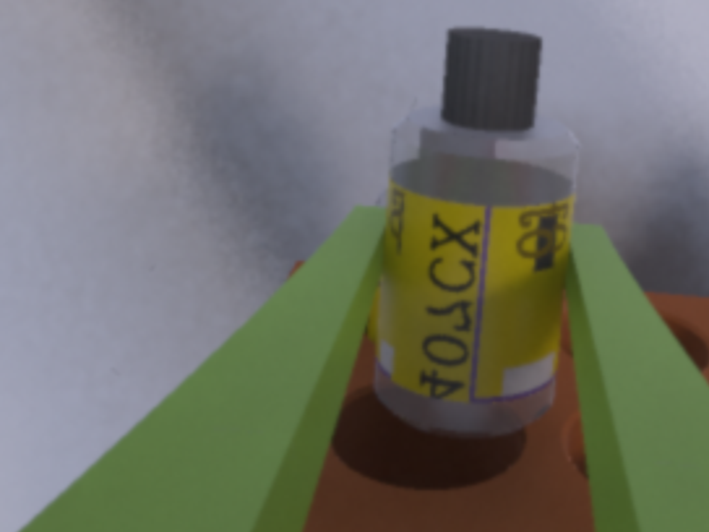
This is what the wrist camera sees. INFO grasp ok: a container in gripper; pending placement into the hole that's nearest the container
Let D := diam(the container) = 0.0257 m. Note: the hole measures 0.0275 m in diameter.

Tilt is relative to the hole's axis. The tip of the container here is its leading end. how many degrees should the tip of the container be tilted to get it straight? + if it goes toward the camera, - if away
-3.3°

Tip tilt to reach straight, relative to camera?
3.3° away from the camera.

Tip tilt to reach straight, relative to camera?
3.3° away from the camera.

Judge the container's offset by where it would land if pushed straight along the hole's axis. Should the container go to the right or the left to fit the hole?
It should go to the left.
